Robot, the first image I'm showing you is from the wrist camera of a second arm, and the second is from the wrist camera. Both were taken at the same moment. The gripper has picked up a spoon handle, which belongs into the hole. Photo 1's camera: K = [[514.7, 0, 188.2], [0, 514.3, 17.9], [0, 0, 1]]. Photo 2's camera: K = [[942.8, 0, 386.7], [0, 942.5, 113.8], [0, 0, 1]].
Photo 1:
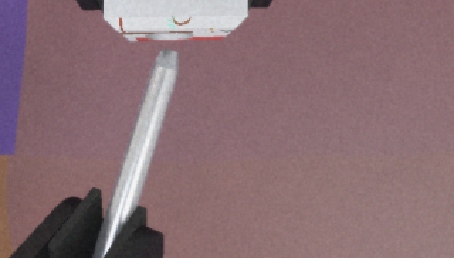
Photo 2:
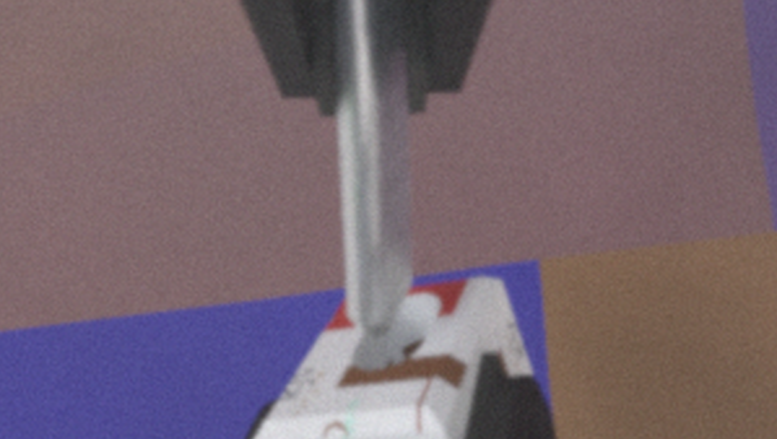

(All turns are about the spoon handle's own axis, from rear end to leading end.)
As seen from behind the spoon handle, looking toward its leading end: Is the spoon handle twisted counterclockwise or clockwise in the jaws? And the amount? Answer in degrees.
clockwise, 23.9 degrees

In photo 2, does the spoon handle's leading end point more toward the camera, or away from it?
away

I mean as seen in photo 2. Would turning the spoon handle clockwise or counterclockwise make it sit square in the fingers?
counterclockwise

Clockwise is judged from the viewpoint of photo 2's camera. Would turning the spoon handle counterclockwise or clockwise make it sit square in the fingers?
counterclockwise

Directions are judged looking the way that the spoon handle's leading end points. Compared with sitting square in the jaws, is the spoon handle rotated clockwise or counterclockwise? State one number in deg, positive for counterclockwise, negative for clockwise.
-23.9
